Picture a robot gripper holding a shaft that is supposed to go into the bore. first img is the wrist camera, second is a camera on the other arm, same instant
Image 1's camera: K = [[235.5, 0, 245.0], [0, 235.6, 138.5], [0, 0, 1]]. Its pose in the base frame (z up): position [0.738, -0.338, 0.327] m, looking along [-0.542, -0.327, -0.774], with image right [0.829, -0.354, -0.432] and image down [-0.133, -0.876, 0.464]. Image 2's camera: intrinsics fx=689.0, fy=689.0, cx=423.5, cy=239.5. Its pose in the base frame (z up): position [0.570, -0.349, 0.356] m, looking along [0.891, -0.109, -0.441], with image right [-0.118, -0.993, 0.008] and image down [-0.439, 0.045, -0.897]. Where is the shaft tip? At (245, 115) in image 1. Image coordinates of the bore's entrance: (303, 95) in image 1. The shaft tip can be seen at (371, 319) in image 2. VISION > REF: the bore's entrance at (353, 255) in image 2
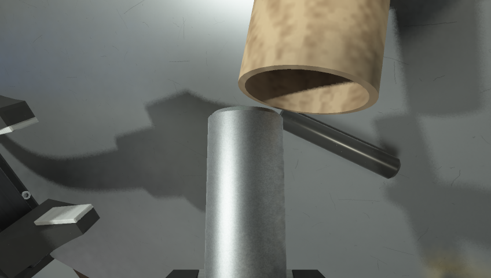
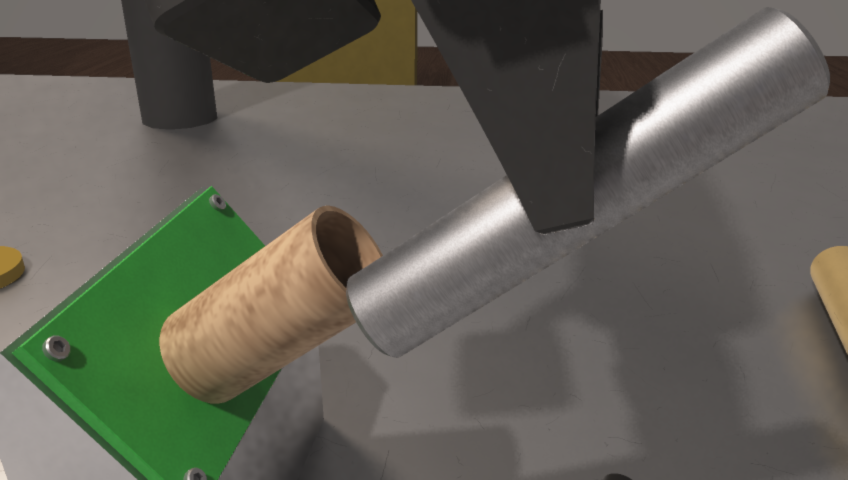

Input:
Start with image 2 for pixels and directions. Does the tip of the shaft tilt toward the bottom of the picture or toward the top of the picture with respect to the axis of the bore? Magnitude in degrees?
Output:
0°

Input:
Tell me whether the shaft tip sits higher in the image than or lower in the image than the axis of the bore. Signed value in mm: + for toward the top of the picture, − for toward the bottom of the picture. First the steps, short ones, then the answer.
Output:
Tip at (371, 319), bore at (353, 255)
Gap along the axis ≈ 2.8 mm
Pushed straight in, it lands at (361, 325)
Its miss has a component of 63.1 px toward the bottom of the picture
Scale that way ≈ 4.21 px/mm
Offset = 63.1 / 4.21 = 15.0 mm
Answer: -15.0

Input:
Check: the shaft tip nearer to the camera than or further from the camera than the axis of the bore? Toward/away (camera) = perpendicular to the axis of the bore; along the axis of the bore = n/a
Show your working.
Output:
Image 2: tip at (371, 319), bore at (353, 255)
Image 1: tip at (245, 115), bore at (303, 95)
Let g be the gap along the axis, d the offset away from image 2's camera, and s the offset downward in image 2
s ≈ 15.0 mm
In image 2 it looks -4.7 mm out along the axis: 0.88 g + 0.47 d - 0.02 s = -4.7
In image 1 it looks -15.2 mm across the axis (right is positive): 1.0 d - 0.05 s = -15.2
Solving: g = 2.7 mm, d = -14.4 mm
Answer: Nearer

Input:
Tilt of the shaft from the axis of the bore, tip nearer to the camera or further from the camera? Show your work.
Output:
If it were straight, the shaft would be seen about 60° from end-on
It's seen about 71° from end-on
Its tail end leans 71 - 60 = 11° further from the camera, so its tip points nearer to the camera
Answer: Nearer
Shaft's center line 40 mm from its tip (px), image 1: (245, 263)
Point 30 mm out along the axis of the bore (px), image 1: (280, 236)
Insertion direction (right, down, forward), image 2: [-0.78, 0.50, 0.39]
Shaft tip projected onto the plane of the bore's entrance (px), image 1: (247, 106)

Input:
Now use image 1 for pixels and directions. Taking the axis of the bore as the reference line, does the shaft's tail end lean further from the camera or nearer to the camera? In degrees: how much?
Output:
Nearer, 1°

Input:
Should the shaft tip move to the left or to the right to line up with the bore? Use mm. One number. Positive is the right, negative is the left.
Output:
13.2

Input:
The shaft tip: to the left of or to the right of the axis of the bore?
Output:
Left
